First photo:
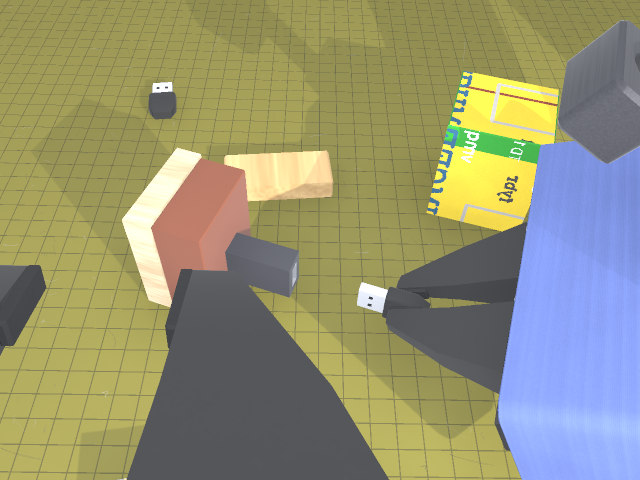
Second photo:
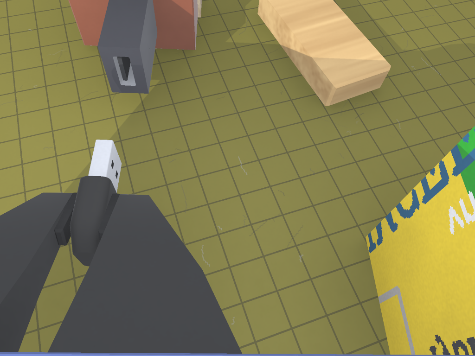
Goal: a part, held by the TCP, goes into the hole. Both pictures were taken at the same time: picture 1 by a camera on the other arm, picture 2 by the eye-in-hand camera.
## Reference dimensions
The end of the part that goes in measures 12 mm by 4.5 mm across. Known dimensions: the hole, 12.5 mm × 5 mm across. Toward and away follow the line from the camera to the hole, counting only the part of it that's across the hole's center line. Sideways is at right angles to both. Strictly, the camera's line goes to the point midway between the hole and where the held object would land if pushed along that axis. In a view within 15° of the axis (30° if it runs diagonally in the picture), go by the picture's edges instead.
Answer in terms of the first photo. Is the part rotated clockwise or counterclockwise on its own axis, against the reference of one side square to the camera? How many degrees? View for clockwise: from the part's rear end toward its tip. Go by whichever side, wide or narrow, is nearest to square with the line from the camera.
35 deg clockwise

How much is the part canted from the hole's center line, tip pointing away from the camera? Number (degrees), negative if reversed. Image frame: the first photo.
0
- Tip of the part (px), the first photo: (359,293)
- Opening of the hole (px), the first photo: (294,274)
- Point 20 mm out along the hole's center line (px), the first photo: (336,287)
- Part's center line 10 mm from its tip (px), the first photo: (381,300)
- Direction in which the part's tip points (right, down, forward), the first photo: [-0.94, -0.27, 0.19]
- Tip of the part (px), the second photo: (109,151)
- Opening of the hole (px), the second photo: (124,71)
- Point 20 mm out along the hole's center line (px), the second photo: (115,122)
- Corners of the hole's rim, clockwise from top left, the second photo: (112,56), (129,57), (136,85), (120,85)
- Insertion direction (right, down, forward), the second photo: [0.00, -0.87, 0.50]
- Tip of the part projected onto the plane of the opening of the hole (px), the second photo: (124,71)
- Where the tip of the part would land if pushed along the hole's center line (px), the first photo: (294,274)
